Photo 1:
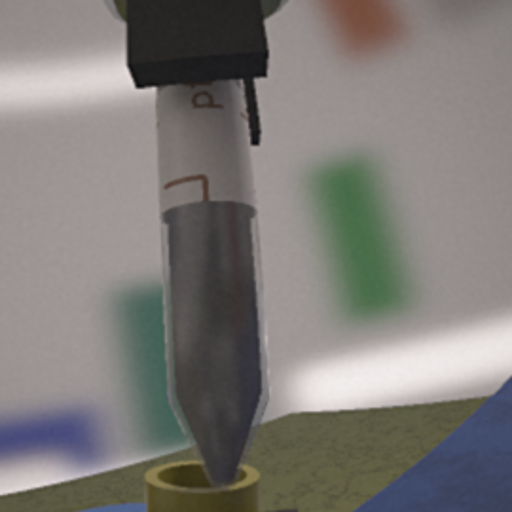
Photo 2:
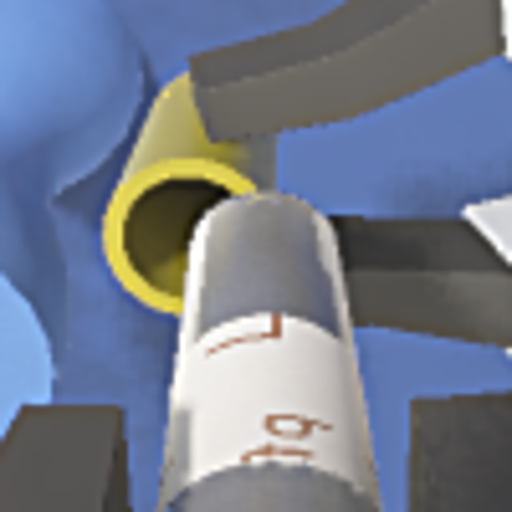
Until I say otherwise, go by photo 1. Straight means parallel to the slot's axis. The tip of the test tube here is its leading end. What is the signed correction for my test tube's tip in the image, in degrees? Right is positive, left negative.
-2.3°

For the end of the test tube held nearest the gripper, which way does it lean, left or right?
left

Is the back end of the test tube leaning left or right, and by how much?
Left, 2.3°

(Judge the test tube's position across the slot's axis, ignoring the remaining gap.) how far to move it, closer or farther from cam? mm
farther, 8.8 mm

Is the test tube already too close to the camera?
Yes

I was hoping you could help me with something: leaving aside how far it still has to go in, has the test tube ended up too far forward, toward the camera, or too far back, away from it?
forward

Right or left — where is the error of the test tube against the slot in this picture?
Right

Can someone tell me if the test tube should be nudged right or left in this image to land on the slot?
It should be nudged left.

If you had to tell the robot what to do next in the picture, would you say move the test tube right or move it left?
I'd say move it left.
